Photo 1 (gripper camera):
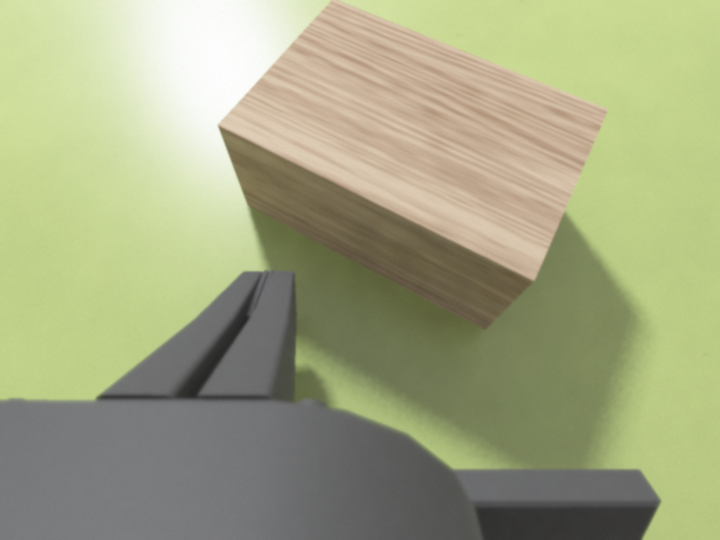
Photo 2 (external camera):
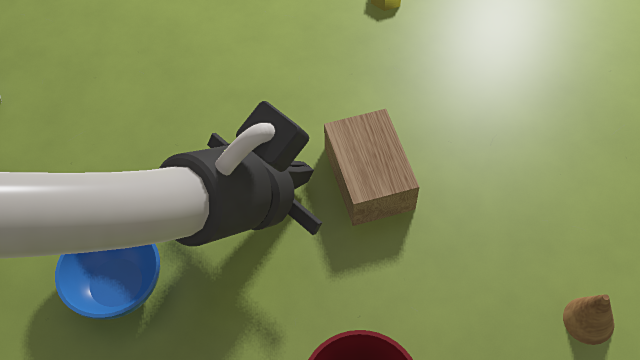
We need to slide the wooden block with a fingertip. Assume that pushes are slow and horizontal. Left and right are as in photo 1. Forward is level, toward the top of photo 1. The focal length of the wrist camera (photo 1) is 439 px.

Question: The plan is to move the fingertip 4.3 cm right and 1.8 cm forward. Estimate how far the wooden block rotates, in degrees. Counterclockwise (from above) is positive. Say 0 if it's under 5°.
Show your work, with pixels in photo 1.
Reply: The push goes from (270, 292) to (421, 236).
In photo 1, it goes mostly right.
The center of mass is at (408, 162). Projected to the push's height, it's at (406, 170).
The push's line passes below the center of mass.
Pushing right, below the center of mass, turns it counterclockwise.
Answer: 20
